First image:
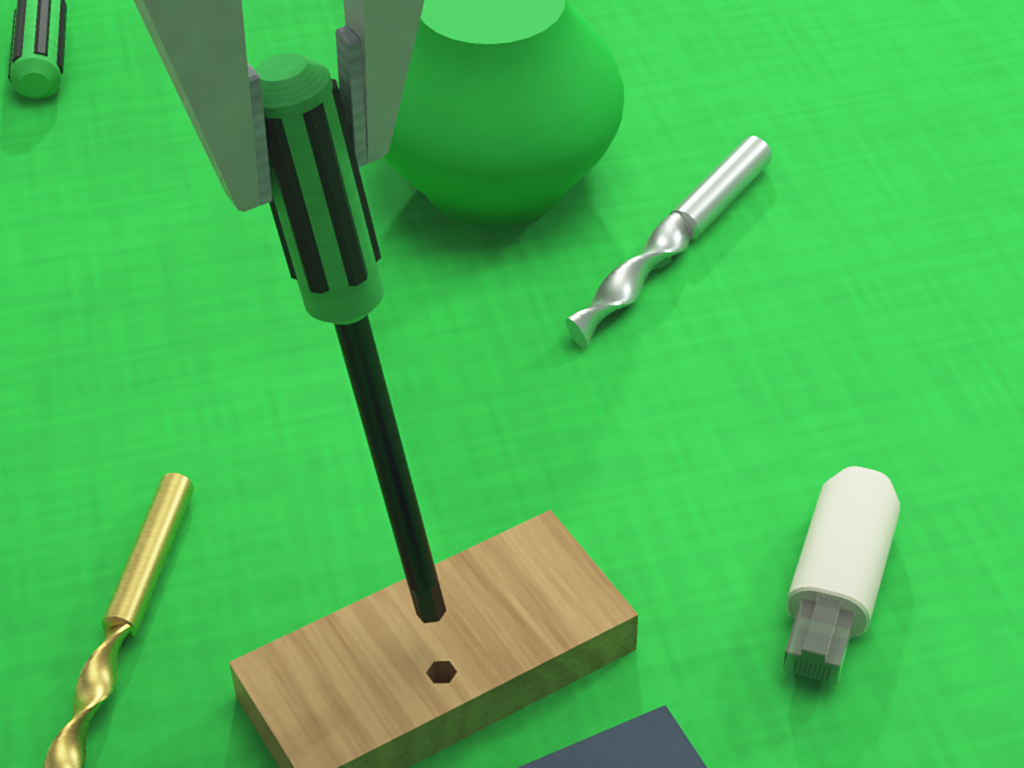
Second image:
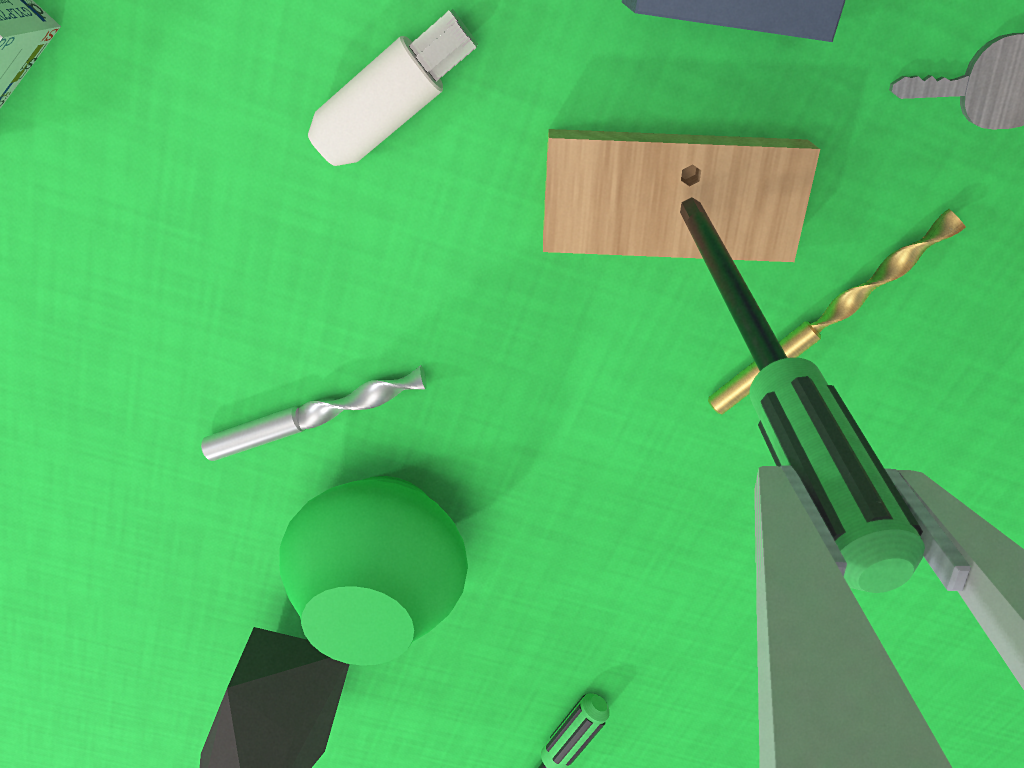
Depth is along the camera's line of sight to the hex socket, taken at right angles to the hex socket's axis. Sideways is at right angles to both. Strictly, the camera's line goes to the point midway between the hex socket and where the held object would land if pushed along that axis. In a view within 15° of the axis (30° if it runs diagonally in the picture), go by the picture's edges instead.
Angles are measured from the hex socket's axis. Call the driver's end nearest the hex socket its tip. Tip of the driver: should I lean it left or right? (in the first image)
Left.

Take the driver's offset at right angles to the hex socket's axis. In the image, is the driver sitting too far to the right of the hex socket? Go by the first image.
No

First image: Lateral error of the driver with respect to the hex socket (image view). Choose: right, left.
Left

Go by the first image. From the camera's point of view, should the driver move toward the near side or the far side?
Toward the near side.

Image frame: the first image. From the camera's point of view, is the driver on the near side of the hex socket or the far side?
The far side.

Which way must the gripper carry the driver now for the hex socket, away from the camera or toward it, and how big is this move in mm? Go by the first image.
Toward the camera, 6 mm.

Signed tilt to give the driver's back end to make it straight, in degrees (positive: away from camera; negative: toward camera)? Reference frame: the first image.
-5°

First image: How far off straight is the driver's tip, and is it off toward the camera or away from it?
5°, toward the camera
